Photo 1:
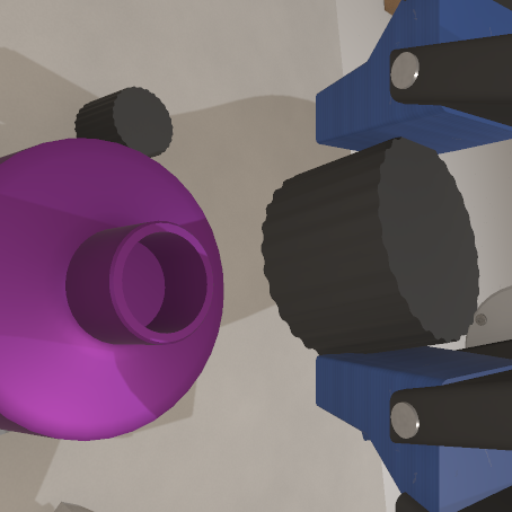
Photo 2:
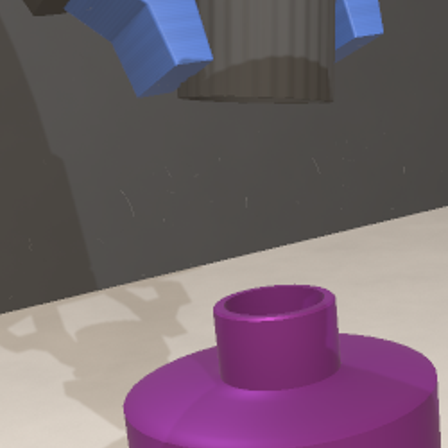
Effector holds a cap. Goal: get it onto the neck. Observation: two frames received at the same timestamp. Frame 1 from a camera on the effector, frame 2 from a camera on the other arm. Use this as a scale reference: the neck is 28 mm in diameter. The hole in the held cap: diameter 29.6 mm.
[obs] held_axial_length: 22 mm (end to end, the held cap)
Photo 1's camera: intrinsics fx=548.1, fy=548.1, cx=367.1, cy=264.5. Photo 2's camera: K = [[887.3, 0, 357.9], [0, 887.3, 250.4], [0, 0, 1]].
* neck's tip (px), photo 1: (167, 282)
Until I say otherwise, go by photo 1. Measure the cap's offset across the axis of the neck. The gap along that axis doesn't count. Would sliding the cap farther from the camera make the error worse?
No
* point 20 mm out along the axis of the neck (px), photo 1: (232, 276)
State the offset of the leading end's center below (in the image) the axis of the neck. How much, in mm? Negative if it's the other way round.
-0.8
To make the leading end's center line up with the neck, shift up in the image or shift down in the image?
down
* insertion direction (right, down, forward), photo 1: [-0.85, 0.07, 0.52]
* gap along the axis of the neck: 45.0 mm
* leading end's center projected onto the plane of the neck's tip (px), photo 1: (164, 278)
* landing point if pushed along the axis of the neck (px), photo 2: (275, 298)
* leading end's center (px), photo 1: (327, 264)
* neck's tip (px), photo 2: (274, 300)
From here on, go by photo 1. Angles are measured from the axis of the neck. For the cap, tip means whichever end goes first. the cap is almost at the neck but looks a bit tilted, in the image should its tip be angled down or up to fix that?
its tip should be angled up.
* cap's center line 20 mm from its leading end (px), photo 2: (256, 6)
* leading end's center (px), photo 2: (256, 100)
